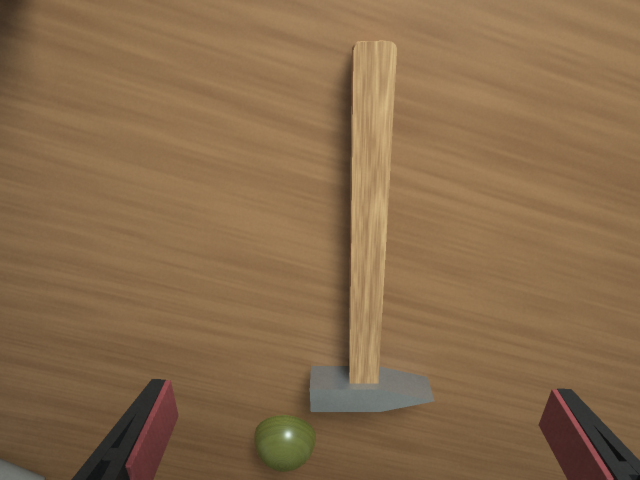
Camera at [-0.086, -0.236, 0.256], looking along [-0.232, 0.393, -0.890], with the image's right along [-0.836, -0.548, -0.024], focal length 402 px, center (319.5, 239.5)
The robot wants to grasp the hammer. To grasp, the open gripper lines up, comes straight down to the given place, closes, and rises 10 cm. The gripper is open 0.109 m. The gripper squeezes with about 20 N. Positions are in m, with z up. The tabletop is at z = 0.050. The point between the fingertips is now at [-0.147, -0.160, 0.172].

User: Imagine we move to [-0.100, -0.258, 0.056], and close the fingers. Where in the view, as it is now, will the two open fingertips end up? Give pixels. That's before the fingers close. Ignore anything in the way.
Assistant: [260, 5] and [516, 6]

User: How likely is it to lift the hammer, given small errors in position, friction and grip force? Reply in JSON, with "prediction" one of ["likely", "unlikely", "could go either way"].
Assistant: {"prediction": "unlikely"}
